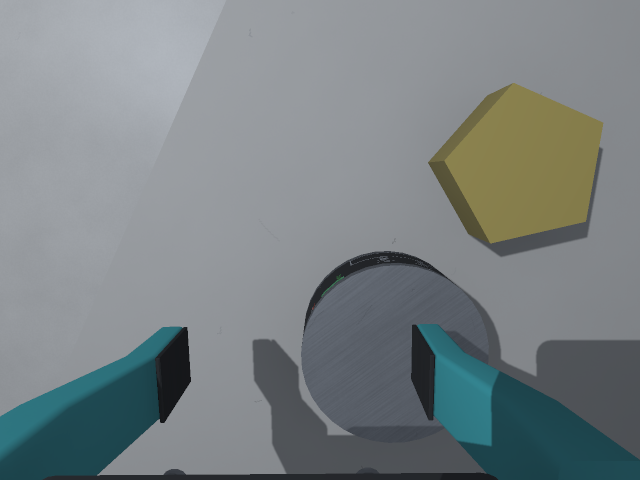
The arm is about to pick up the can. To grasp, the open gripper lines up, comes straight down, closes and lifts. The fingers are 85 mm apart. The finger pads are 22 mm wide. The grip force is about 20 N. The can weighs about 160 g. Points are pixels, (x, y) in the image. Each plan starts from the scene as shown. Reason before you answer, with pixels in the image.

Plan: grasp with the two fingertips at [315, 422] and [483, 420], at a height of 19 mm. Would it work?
Way in: clear.
The fingers overlap it by 16 mm from their tips.
They only catch its edge, so the first finger pushes it aside.
Answer: No

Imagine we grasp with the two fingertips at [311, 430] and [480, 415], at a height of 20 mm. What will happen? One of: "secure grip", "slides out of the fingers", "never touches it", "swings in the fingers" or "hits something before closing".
Way in: clear.
The fingers overlap it by 15 mm from their tips.
They meet a corner or a slope.
That's too steep for friction to hold.
Answer: slides out of the fingers
